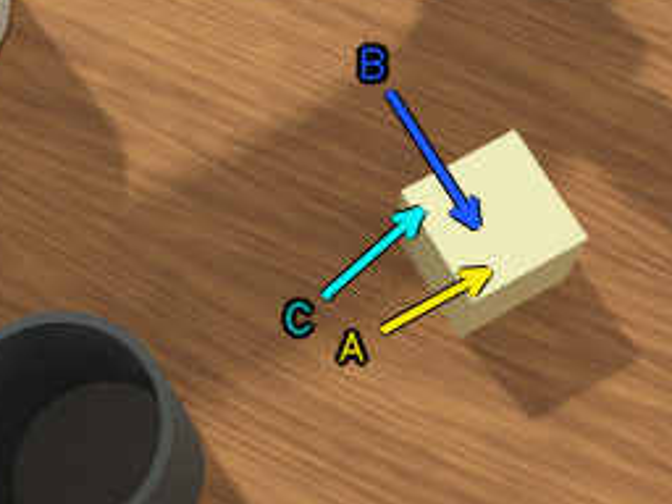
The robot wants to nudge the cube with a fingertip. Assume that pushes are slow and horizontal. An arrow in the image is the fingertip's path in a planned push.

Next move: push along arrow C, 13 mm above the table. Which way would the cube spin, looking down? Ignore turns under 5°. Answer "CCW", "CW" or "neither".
CW
